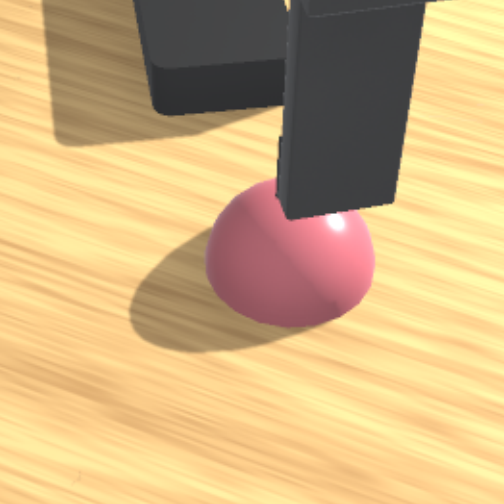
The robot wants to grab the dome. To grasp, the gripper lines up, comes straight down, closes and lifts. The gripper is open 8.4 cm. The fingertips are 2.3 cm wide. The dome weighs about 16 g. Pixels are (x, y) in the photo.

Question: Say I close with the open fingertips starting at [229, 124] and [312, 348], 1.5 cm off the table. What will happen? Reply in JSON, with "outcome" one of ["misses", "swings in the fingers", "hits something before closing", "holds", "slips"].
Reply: {"outcome": "slips"}
